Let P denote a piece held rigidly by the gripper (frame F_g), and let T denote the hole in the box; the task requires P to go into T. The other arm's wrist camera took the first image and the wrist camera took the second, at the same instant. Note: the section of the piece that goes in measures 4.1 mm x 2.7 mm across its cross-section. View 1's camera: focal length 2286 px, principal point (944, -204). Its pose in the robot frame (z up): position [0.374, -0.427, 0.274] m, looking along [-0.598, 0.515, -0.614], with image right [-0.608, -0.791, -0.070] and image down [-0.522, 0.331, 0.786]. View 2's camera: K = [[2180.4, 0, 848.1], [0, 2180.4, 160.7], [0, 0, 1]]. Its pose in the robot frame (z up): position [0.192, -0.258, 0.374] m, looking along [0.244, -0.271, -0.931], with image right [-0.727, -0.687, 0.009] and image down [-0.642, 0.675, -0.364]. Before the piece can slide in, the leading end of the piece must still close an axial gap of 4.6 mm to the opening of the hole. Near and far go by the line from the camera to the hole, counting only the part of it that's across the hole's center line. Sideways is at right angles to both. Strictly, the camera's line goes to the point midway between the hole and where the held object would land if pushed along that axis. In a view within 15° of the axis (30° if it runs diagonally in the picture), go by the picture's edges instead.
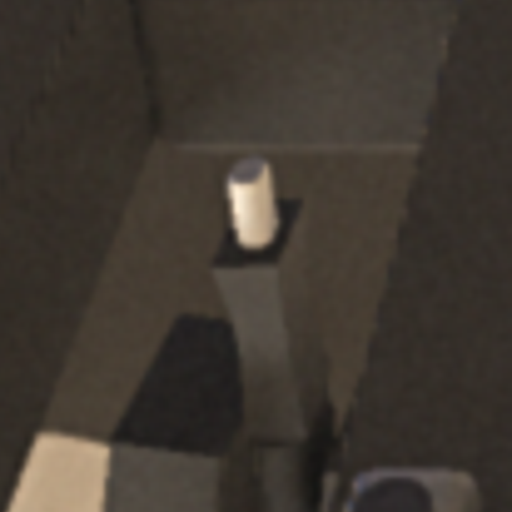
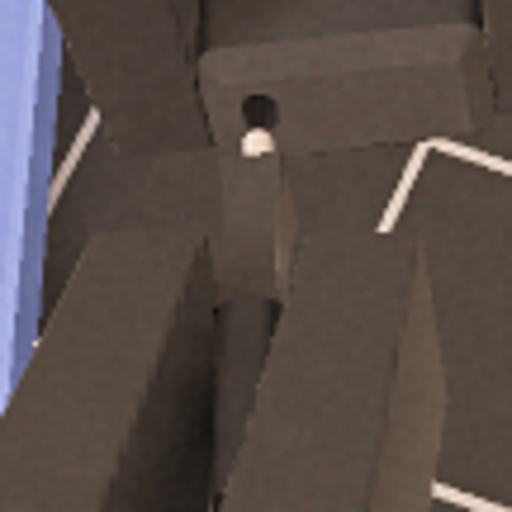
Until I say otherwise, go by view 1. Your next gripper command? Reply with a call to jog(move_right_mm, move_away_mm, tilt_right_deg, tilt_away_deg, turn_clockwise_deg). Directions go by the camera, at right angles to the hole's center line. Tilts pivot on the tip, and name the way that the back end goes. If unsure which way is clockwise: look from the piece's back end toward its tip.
jog(0.0, -0.1, 0, 0, 0)
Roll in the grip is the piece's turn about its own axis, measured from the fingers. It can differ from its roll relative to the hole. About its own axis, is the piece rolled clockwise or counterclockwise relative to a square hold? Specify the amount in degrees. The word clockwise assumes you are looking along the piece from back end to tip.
Unclear from this view: probably between 11° clockwise and 23° counterclockwise. A closer look or another angle would help.
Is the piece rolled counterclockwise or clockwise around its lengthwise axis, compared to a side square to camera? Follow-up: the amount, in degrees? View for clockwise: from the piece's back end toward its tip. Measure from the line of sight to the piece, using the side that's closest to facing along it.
Can't tell exactly from this view: probably between 10° clockwise and 32° counterclockwise. A closer look or another angle would help.
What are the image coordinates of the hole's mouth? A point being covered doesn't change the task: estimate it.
(240, 125)
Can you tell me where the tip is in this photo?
(248, 171)
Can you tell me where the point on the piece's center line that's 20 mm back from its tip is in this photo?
(281, 361)
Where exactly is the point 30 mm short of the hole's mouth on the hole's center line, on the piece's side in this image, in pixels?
(288, 410)
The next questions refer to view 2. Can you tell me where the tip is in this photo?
(259, 146)
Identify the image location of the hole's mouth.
(260, 112)
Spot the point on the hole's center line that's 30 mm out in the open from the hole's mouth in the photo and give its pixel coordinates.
(254, 349)
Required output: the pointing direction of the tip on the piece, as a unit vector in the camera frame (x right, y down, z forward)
[-0.18, -0.67, 0.72]
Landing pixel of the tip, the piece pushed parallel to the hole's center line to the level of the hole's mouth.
(260, 113)
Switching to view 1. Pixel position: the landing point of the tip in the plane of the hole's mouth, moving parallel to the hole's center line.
(240, 124)
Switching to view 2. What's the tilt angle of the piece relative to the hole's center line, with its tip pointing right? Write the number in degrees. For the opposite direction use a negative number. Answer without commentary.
0
